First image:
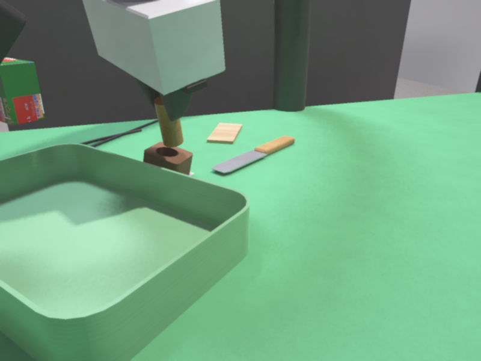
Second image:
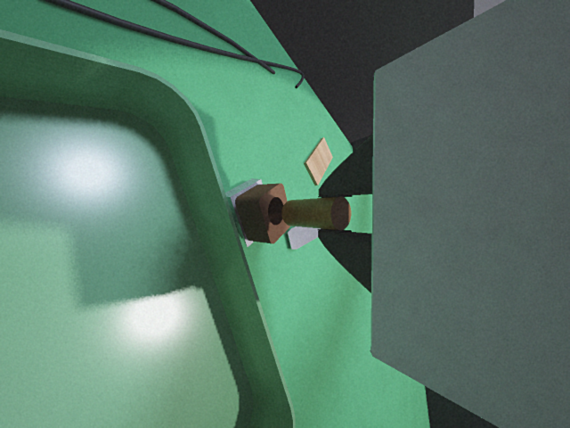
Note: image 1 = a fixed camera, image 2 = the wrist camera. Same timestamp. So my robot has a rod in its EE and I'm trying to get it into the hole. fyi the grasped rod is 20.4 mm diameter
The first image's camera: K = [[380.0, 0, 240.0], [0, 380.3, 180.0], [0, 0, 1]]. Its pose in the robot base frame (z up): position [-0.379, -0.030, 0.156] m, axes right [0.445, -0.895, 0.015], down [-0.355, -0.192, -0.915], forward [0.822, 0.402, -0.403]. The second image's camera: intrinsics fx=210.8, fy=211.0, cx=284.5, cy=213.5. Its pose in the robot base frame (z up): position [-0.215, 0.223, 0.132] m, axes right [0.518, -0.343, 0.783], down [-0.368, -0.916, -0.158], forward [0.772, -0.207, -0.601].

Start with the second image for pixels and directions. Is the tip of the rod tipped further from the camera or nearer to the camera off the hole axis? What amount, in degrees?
Further, 19°

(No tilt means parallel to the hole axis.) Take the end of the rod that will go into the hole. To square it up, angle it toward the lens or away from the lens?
Toward the lens

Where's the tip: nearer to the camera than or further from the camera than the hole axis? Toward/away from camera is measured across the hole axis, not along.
Further

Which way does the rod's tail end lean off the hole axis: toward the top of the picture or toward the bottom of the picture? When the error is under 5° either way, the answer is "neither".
neither

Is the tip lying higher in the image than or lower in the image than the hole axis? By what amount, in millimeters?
Lower, 1.1 mm
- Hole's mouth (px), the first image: [167, 151]
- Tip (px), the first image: [173, 141]
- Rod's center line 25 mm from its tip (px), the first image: [169, 119]
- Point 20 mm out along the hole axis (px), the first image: [169, 133]
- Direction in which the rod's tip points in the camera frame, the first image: [0.05, 0.77, 0.64]
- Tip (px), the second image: [292, 213]
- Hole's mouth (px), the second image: [276, 211]
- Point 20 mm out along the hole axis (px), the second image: [299, 211]
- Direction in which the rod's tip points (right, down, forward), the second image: [-0.63, -0.01, 0.78]
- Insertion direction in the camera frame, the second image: [-0.85, -0.03, 0.53]
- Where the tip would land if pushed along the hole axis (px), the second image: [279, 212]
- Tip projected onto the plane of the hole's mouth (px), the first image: [172, 151]

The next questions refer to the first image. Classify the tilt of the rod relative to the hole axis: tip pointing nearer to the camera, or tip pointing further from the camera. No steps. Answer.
Further

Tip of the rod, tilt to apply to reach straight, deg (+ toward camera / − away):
10°

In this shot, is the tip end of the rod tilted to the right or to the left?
It's tilted to the right.

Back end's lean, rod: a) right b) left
b
